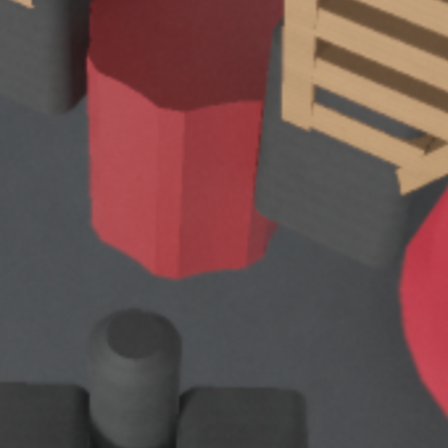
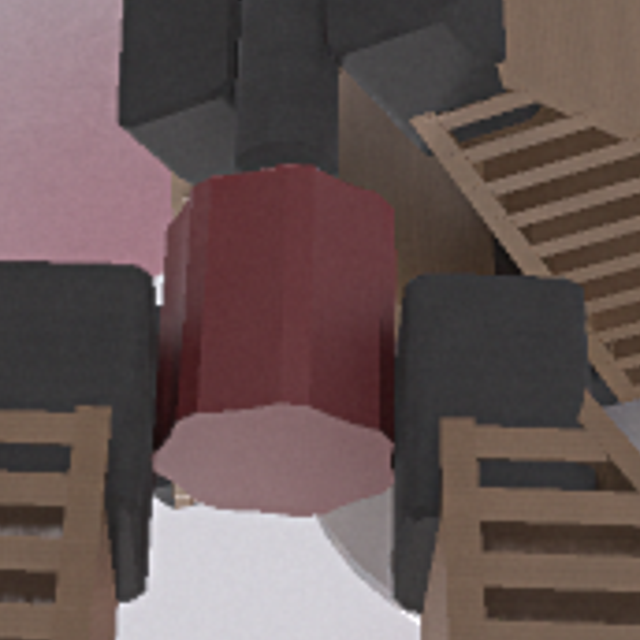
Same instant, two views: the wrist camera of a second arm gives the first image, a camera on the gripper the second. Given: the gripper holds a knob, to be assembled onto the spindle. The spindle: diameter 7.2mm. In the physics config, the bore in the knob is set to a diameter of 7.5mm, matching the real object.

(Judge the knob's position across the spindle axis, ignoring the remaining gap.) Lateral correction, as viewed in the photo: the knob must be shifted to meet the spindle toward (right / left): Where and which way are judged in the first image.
Left

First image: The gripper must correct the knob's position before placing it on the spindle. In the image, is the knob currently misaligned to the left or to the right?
To the right

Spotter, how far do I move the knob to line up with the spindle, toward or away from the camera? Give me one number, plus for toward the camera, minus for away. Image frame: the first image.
+6.3 mm

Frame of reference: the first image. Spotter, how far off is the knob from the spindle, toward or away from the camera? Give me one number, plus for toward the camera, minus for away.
-6.3 mm
